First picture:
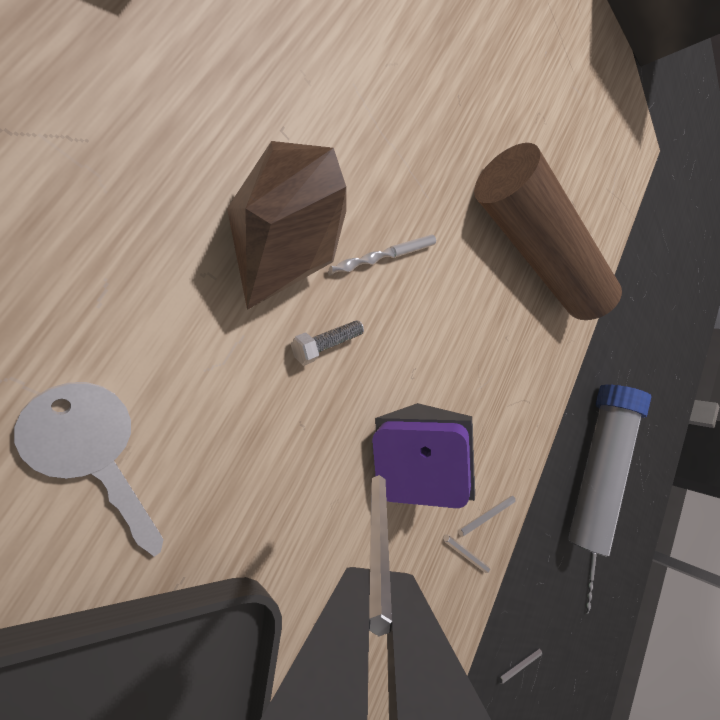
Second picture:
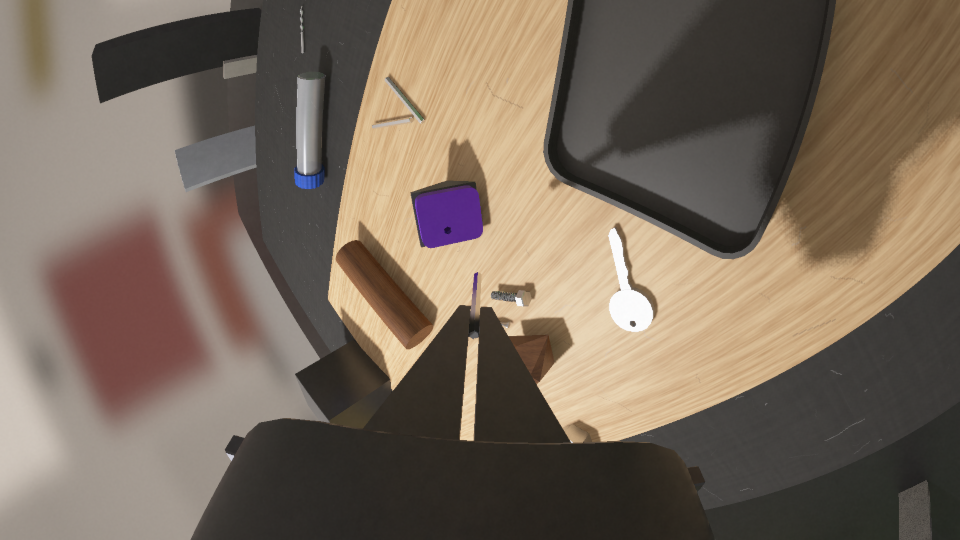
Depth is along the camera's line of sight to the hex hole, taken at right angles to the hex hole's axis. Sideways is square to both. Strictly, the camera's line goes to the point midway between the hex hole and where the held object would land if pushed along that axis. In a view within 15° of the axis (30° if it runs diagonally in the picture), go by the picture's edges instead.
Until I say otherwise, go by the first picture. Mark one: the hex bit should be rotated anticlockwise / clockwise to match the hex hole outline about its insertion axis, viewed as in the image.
anticlockwise
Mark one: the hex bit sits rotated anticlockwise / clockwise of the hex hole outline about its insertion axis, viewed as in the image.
clockwise
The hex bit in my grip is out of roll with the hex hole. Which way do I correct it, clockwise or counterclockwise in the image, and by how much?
Counterclockwise, by 10.7°.
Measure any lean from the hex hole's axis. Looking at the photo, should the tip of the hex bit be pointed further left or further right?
It should be pointed further right.
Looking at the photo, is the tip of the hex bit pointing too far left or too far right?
It's pointing too far left.
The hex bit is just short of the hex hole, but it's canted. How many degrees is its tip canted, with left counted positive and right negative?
+14.7°
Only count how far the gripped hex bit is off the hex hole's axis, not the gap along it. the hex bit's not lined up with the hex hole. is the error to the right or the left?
to the left
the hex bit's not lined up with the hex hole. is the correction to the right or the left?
to the right
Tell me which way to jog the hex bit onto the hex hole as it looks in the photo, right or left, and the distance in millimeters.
Right, 9.0 millimeters
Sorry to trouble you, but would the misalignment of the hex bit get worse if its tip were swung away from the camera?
Yes
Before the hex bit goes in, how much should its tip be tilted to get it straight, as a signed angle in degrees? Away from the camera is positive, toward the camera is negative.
-8.8°
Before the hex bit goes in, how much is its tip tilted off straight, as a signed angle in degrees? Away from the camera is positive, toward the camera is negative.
+8.8°
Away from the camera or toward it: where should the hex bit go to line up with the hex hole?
Away from it
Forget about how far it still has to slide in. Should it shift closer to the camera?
No
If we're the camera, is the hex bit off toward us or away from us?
toward us
